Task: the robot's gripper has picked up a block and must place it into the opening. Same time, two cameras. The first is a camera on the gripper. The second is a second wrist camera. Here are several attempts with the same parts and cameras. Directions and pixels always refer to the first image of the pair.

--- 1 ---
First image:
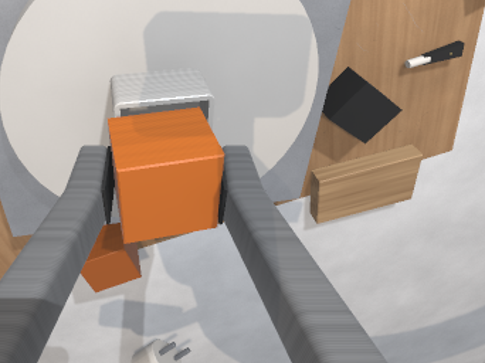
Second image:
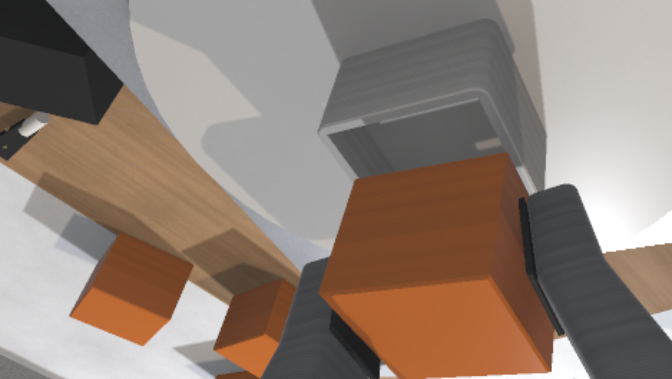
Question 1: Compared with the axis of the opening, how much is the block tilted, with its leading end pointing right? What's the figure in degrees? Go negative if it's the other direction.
-2
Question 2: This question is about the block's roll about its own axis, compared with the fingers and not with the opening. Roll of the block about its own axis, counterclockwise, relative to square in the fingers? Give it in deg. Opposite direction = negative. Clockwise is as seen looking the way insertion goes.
0
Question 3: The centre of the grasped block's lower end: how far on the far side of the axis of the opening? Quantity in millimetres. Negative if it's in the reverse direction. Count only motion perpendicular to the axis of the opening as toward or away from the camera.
-5.2
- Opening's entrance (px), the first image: [165, 140]
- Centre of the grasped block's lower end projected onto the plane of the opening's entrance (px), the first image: [151, 133]
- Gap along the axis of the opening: 9.6 mm

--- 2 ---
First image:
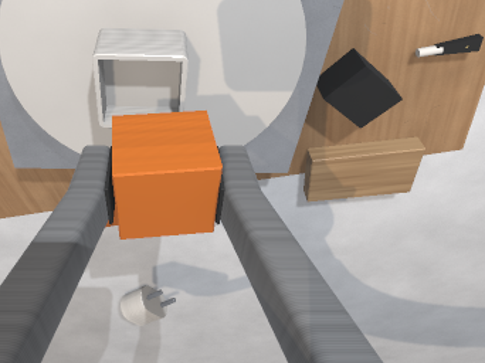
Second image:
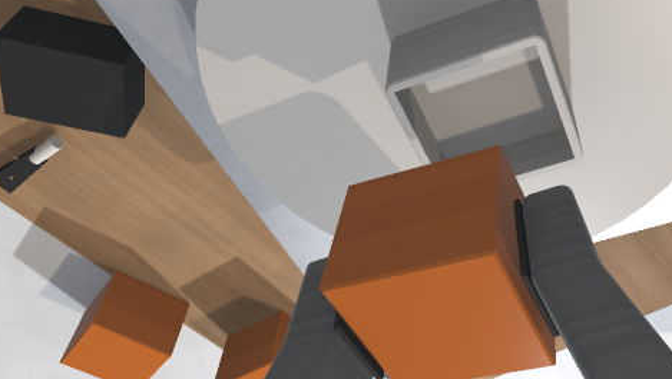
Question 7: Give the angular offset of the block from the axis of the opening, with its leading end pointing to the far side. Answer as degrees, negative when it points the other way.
0
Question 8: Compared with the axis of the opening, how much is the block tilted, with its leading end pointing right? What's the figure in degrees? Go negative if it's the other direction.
-5
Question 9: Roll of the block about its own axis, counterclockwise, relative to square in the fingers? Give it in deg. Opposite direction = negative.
0
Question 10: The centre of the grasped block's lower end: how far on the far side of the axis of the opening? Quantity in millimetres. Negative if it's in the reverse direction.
0.7
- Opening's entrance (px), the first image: [140, 94]
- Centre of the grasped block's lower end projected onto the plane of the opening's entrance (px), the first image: [160, 97]
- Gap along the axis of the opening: 29.8 mm

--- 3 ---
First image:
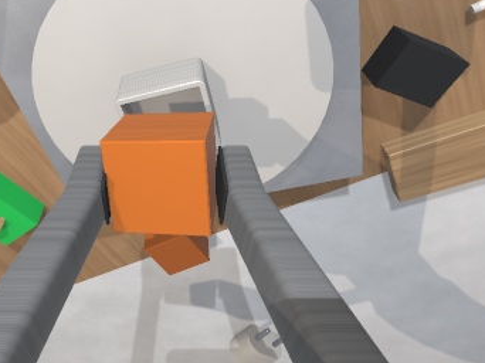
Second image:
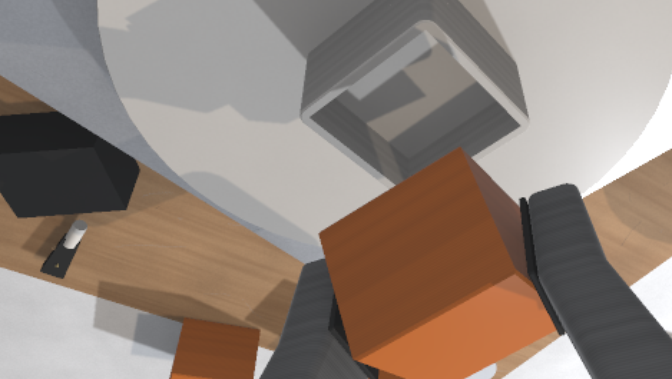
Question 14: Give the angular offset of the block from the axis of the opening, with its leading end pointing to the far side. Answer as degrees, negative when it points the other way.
14
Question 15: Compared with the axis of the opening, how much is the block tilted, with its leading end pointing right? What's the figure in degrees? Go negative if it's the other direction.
10
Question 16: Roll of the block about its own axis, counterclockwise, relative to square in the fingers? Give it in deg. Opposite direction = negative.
5
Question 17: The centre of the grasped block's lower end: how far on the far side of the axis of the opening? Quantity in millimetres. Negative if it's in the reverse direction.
-5.5
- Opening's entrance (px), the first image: [170, 128]
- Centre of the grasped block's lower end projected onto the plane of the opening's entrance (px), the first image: [173, 117]
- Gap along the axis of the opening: 24.1 mm

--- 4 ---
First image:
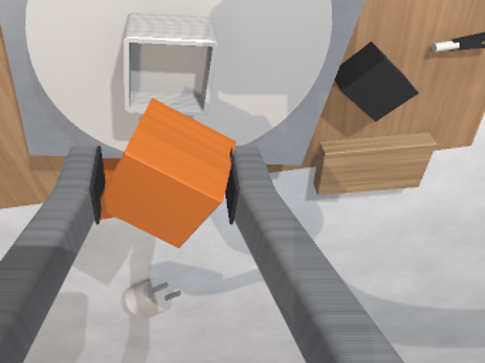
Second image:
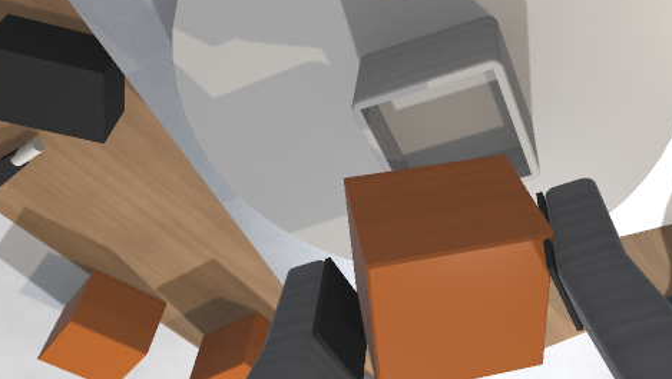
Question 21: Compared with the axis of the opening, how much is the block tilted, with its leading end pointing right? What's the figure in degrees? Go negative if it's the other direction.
16
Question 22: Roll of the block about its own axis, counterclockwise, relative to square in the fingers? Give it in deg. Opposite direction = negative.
-23
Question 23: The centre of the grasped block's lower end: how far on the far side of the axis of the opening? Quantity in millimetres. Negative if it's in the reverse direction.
5.5
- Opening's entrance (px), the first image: [168, 79]
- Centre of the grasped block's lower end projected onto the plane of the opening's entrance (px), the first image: [174, 90]
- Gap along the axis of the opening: 34.9 mm
